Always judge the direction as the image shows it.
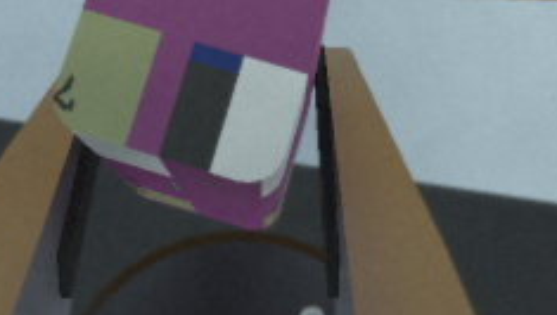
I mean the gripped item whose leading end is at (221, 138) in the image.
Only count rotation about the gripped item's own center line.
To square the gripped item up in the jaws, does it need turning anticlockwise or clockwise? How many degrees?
Anticlockwise, 16 degrees

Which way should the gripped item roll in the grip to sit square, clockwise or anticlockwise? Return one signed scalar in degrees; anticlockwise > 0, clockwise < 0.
16
